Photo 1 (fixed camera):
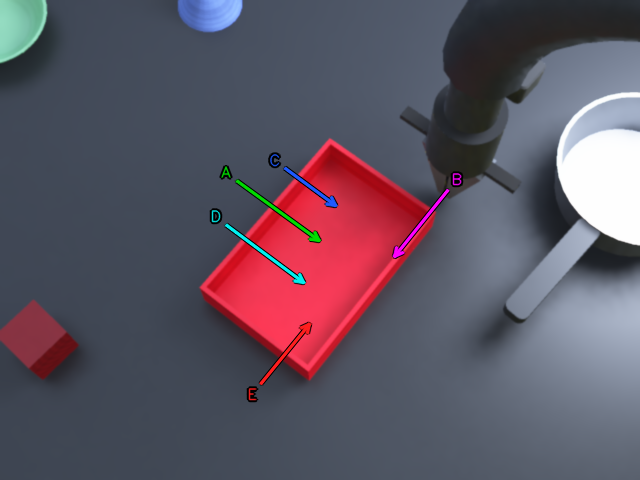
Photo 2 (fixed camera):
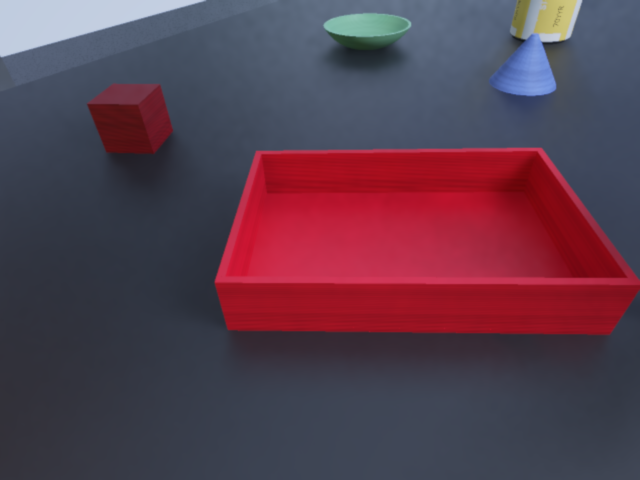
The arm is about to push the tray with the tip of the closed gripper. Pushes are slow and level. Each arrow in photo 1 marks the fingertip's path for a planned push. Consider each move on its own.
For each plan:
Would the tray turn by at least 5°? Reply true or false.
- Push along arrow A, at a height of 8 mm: true
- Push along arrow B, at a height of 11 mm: true
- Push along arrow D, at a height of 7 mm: true
